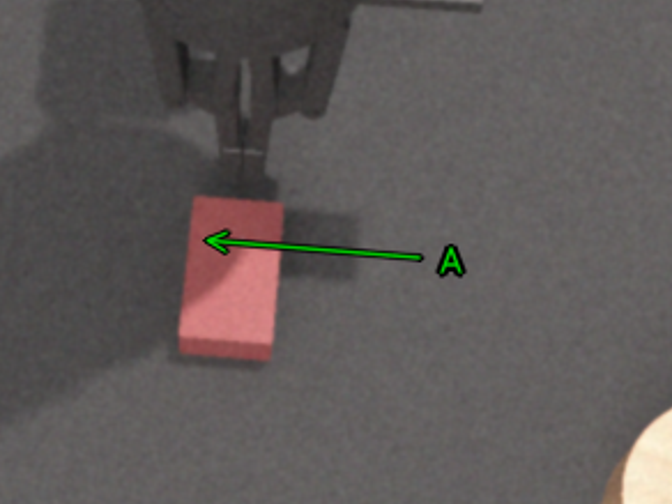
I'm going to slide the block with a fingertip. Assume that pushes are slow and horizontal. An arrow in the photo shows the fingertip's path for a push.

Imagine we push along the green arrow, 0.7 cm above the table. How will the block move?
It slides, and turns counterclockwise by about 50° (seen from above).
